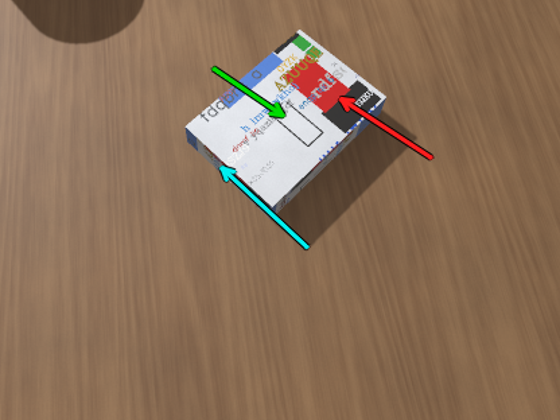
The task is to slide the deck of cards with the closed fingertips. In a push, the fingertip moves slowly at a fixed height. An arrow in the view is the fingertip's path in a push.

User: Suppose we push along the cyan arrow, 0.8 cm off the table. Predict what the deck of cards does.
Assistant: It slides, and turns clockwise by about 40° (seen from above).
